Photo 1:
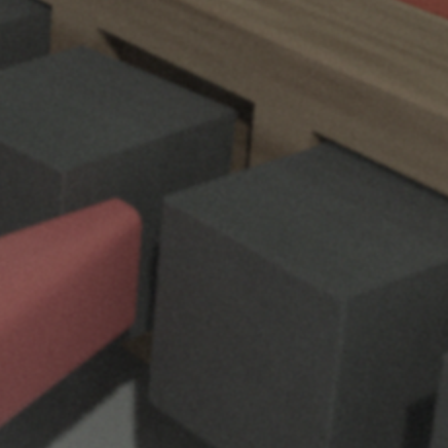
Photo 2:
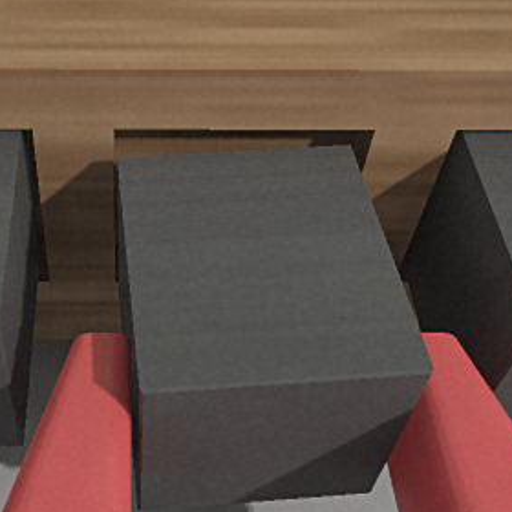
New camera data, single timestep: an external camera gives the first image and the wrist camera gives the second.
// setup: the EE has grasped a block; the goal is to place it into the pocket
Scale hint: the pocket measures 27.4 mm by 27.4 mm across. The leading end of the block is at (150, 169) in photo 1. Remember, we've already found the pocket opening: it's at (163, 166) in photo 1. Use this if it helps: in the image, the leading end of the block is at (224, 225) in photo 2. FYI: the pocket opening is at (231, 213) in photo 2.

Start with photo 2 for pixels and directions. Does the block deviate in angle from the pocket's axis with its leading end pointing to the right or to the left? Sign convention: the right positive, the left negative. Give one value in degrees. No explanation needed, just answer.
-5
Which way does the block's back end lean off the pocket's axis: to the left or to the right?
right
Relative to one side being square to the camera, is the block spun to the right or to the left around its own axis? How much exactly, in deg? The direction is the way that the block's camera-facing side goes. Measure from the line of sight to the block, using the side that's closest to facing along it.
12 deg right
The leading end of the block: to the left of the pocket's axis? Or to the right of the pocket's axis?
left
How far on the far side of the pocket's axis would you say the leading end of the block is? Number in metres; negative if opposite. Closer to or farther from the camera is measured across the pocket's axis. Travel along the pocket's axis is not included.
0.0004
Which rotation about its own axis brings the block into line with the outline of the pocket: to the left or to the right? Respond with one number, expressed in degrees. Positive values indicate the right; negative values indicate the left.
0
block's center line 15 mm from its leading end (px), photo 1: (61, 202)
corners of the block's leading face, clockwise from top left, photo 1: (84, 44), (238, 110), (218, 300), (72, 222)
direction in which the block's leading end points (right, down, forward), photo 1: [0.80, -0.21, 0.56]
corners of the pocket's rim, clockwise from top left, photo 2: (113, 129), (375, 129), (327, 282), (115, 282)
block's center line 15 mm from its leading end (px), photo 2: (247, 335)
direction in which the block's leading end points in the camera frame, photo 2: [-0.08, -0.73, 0.68]
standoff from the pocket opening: 0.0013 m
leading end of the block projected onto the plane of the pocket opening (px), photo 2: (223, 216)
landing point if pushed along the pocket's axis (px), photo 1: (158, 167)
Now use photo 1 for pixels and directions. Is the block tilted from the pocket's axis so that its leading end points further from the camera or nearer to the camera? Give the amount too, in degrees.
4 deg further
